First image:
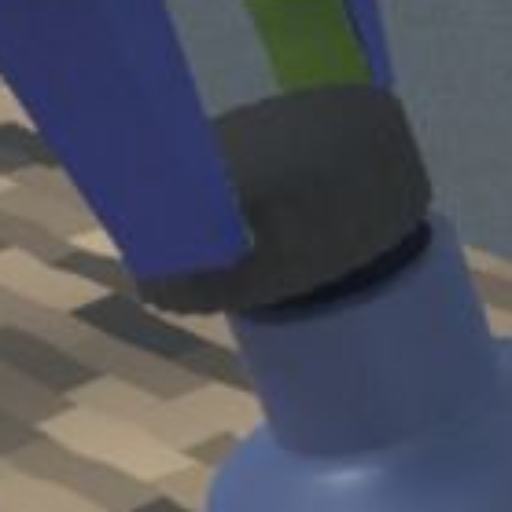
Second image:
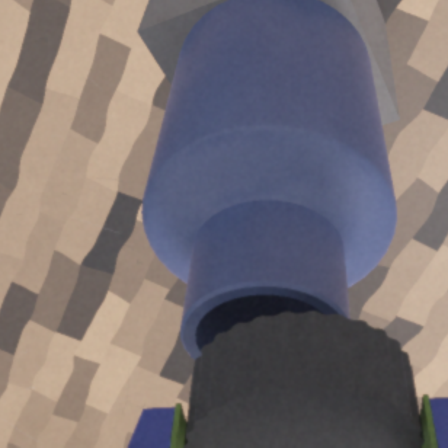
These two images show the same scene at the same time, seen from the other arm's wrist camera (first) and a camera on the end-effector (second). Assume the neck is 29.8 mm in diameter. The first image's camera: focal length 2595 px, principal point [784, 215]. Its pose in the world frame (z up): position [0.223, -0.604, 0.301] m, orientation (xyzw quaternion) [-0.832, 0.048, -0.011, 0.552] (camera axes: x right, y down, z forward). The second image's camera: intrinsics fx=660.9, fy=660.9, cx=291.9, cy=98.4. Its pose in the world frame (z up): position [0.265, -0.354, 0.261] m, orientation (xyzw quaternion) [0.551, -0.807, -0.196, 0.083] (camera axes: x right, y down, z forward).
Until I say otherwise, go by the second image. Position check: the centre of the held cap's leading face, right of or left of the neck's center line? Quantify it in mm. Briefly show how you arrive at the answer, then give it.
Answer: Leading end at [302, 377], neck at [265, 339]
Gap along the axis ≈ 6.4 mm
Pushed straight on, it lands at [301, 343]
Its miss has a component of 36.0 px right
Scale that way ≈ 5.75 px/mm
Offset = 36.0 / 5.75 = 6.3 mm
=> 6.3 mm right
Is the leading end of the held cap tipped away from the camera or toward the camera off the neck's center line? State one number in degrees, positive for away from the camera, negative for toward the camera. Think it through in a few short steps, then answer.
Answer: Leading end at [302, 377]
10 mm back along its center line: [303, 438]
If it were straight, that would be at [303, 437]
The difference has a component of 0.6 px away from the camera
At about 3.31 px/mm, that's 0.6 / 3.31 = 0.2 mm
Its tail end leans asin(0.2 / 10) = 1° that way, so its leading end points toward the camera
=> -1
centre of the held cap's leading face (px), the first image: [287, 239]
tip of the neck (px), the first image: [337, 260]
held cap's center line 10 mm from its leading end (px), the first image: [258, 165]
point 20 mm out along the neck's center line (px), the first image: [283, 114]
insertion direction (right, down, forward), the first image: [0.25, 0.88, 0.40]
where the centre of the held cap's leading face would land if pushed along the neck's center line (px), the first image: [304, 286]
